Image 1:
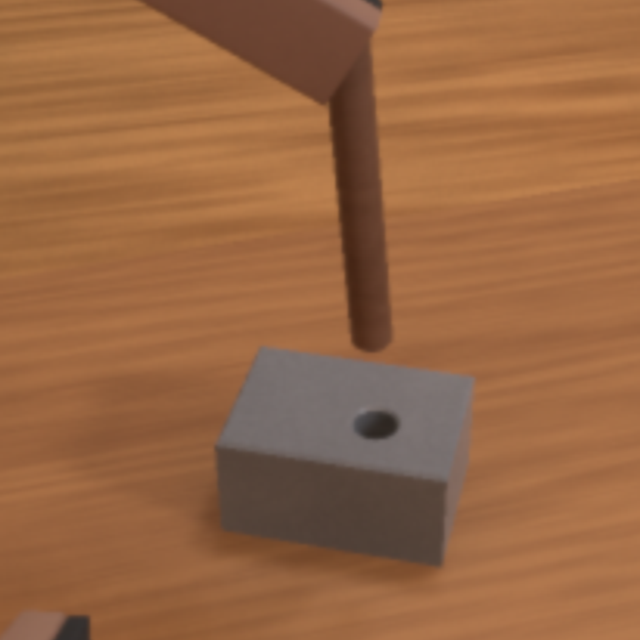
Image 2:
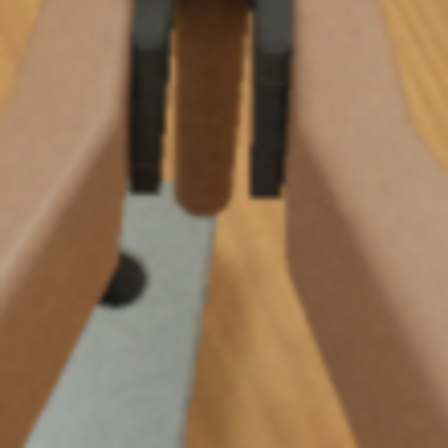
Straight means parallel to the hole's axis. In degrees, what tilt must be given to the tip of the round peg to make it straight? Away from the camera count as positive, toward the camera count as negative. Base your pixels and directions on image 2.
-4.6°

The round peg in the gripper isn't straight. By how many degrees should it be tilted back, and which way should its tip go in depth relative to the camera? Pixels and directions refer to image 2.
4.6°, tip toward the camera

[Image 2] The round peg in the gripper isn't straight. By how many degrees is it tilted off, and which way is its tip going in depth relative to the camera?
4.6°, tip away from the camera

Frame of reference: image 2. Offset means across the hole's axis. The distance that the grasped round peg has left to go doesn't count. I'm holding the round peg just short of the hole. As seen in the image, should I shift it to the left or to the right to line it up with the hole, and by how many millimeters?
To the left, 7.6 mm

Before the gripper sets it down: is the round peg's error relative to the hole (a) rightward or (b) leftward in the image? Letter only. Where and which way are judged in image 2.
a

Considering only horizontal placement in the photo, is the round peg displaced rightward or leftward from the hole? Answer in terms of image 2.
It's displaced rightward.
